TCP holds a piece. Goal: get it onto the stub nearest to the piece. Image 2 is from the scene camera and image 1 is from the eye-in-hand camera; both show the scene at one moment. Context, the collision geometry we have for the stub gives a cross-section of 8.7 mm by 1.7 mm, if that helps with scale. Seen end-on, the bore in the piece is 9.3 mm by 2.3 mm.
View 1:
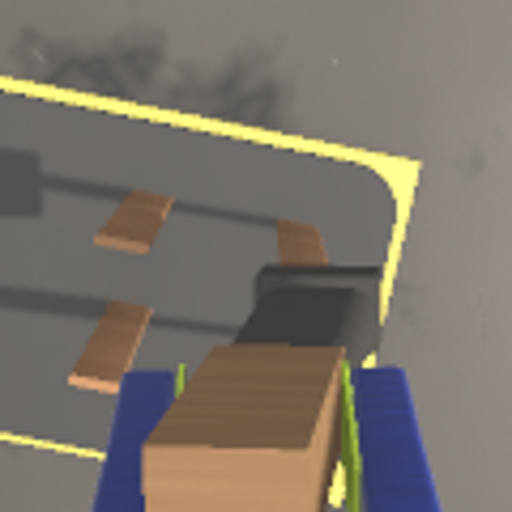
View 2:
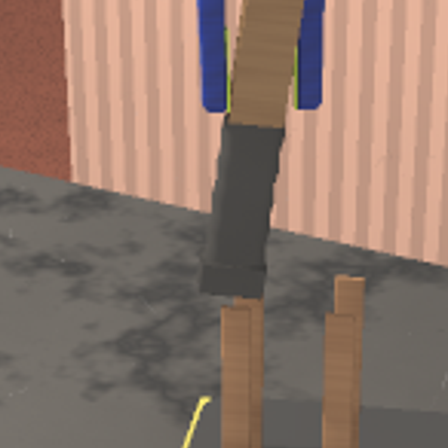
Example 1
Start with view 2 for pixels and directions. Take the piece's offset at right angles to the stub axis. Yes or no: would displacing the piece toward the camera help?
Yes
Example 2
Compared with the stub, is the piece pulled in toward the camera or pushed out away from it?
Pushed out
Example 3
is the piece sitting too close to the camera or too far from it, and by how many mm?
too far from the camera, 2 mm
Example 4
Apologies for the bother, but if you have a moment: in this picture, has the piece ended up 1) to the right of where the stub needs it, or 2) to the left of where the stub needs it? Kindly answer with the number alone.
2
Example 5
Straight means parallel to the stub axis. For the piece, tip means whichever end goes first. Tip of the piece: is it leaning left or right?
Left.
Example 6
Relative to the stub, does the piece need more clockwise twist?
Yes.
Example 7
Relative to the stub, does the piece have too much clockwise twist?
No.
